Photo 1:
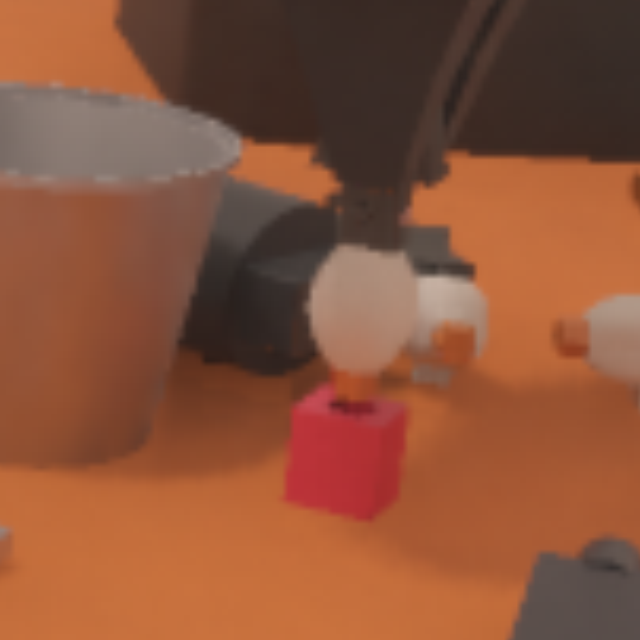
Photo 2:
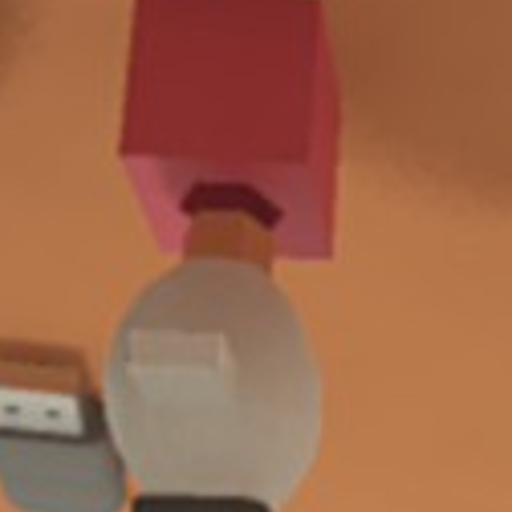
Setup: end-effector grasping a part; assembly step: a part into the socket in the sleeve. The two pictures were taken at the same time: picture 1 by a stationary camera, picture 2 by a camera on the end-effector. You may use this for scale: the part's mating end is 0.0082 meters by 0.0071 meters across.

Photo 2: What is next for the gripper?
It's lined up and straight, so push it straight in.
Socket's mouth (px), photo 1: (352, 406)
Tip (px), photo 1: (353, 394)
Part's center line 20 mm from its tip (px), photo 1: (366, 285)
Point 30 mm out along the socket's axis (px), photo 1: (370, 243)
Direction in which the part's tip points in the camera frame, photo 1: [-0.10, 0.96, 0.25]
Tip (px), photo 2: (229, 233)
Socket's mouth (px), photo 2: (231, 211)
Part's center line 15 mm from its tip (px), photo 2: (217, 381)
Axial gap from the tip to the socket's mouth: 0.0023 m
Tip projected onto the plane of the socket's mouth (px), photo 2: (231, 211)
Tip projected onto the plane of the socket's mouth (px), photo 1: (352, 406)
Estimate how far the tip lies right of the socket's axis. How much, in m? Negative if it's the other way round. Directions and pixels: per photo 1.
0.0000
